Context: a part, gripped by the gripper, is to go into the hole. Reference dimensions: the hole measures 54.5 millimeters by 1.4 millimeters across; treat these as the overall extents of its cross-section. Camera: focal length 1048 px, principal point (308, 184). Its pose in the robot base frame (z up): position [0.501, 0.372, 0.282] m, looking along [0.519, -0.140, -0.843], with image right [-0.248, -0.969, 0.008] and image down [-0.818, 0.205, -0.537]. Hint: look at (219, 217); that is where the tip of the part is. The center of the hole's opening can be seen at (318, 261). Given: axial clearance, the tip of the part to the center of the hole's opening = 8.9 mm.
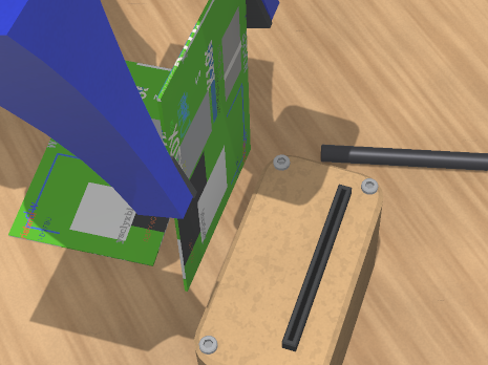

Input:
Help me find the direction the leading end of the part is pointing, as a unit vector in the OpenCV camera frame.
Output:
[-0.02, 0.58, 0.82]
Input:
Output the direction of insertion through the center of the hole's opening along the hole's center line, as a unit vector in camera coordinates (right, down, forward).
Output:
[-0.01, 0.54, 0.84]
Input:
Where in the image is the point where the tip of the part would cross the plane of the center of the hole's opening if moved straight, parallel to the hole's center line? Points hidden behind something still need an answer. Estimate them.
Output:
(221, 231)
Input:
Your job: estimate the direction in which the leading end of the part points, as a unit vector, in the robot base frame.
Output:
[-0.04, 0.03, -1.00]
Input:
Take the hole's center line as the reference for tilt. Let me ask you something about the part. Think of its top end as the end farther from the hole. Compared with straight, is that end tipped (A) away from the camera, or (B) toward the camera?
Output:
A
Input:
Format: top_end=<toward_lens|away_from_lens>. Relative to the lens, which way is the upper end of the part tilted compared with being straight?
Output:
top_end=away_from_lens
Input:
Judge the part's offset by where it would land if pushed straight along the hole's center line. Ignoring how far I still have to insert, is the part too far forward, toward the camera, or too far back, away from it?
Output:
It's too far back.
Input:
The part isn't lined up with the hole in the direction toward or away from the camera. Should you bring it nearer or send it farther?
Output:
Nearer
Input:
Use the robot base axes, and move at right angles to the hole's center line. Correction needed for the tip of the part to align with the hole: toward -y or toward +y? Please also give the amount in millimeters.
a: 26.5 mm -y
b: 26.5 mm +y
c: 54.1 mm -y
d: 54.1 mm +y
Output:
a
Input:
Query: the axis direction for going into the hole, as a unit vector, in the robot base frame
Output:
[0.00, 0.00, -1.00]
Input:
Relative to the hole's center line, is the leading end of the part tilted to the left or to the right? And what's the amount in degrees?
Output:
Left, 1°
